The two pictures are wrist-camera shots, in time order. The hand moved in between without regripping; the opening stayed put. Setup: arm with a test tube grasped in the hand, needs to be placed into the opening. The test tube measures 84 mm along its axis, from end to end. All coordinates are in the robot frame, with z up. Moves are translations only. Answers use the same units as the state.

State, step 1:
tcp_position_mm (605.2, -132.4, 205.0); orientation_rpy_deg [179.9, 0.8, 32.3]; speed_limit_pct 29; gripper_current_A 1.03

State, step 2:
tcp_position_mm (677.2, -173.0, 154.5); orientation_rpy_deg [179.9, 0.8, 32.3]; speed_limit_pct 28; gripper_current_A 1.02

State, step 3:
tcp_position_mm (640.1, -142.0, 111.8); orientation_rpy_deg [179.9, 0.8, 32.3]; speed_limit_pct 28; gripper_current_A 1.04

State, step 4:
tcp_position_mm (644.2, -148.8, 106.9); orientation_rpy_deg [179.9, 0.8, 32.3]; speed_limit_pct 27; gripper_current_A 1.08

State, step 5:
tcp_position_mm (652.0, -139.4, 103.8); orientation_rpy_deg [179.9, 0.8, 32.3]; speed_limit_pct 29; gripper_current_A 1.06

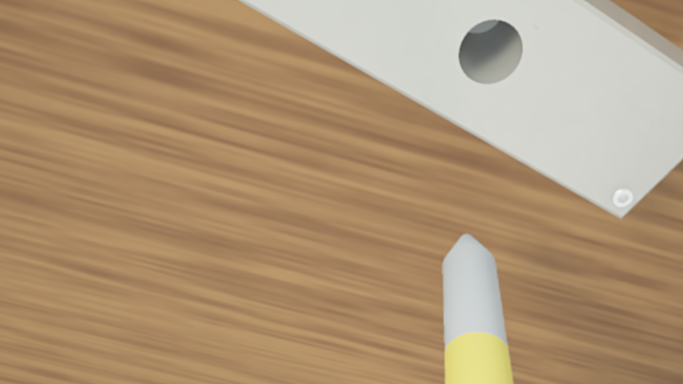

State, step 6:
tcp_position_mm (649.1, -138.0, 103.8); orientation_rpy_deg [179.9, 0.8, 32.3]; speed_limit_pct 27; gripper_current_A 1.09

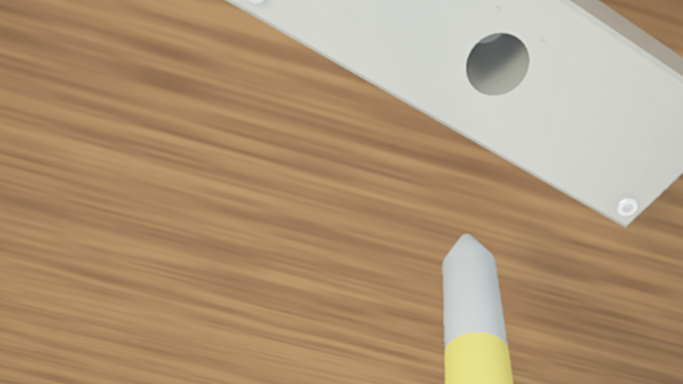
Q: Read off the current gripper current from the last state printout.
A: 1.09 A

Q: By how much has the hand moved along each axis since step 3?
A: (9.0, 4.0, -8.0)

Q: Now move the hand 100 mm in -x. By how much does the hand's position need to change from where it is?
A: (-100.0, 0.0, 0.0)
